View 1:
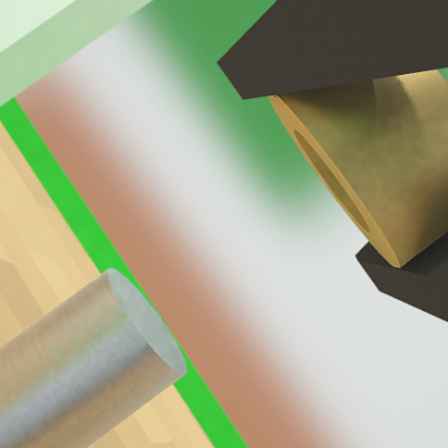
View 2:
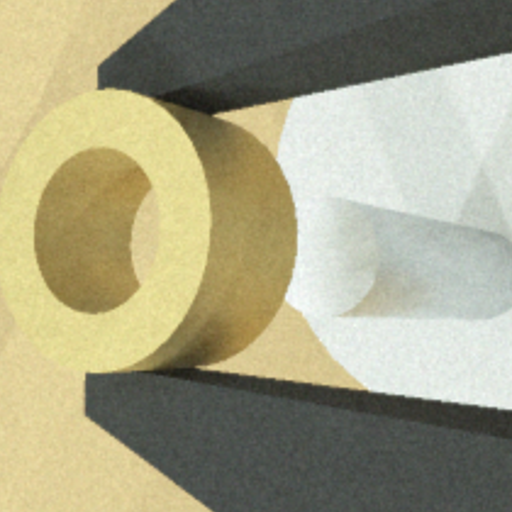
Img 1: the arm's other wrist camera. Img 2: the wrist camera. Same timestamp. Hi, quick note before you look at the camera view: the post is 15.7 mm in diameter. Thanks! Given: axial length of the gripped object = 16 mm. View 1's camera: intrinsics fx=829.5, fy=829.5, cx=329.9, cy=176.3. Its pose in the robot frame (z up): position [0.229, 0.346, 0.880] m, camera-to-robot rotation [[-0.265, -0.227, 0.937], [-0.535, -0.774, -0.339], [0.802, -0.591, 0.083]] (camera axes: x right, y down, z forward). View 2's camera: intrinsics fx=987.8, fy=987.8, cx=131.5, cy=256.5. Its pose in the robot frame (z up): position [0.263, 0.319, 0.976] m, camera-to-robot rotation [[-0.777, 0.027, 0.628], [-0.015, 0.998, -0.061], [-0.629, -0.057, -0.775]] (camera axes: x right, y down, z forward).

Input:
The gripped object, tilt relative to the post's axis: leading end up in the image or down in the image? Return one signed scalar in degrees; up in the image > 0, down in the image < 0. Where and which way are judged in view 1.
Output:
0

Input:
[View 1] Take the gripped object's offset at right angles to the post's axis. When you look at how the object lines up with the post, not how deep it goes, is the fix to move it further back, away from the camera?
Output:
No

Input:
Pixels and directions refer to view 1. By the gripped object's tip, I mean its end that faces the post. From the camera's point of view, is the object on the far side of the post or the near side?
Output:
The far side

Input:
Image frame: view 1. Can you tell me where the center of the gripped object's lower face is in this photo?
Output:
[331, 181]

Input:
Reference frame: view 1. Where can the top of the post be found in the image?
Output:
[147, 320]

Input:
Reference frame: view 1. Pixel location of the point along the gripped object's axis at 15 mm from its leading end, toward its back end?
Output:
[426, 111]

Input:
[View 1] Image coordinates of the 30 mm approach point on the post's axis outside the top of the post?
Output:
[347, 173]

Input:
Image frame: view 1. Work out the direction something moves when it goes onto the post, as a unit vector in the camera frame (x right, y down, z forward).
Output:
[-0.80, 0.59, -0.08]

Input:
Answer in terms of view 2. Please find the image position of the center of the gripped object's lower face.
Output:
[188, 241]

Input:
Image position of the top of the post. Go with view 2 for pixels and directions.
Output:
[323, 256]

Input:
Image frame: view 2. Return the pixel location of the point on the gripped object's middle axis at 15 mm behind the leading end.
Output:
[98, 230]

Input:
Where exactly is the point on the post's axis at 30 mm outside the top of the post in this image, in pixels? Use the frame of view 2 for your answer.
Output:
[187, 240]

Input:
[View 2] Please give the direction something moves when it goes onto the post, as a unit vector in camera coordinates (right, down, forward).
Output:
[0.63, 0.06, 0.78]

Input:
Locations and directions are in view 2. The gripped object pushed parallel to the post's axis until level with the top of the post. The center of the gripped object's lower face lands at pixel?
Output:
[313, 256]

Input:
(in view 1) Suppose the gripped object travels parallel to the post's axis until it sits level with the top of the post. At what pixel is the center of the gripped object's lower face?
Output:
[147, 316]
